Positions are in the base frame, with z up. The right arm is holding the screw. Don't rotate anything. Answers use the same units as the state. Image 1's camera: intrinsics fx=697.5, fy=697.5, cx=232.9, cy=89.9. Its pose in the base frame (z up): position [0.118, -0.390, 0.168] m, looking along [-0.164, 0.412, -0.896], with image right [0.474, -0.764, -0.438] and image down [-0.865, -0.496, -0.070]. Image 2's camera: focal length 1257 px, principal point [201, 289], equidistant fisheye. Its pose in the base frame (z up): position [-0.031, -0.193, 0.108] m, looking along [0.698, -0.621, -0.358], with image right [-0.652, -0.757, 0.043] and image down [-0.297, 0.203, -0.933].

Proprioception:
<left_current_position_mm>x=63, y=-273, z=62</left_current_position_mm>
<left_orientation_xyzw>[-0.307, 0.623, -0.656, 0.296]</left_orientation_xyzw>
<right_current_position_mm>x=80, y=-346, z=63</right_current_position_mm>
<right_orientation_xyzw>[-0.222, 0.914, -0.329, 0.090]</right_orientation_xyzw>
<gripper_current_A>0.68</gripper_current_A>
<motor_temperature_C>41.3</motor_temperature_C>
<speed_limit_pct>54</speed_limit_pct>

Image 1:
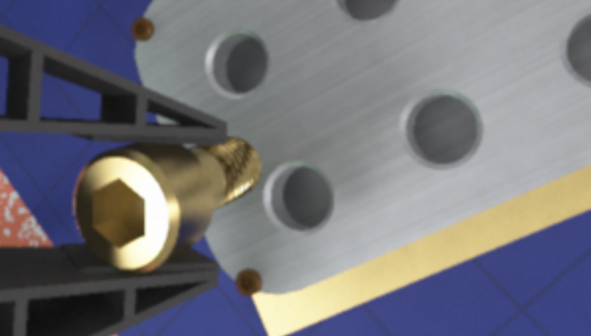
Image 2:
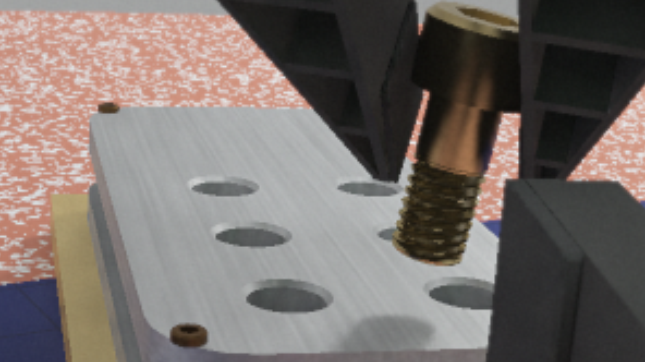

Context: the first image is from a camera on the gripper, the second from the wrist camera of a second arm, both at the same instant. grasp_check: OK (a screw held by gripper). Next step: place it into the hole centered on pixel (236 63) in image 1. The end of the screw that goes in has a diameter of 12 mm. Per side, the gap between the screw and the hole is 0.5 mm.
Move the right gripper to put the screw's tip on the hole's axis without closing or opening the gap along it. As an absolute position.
x=96, y=-332, z=63
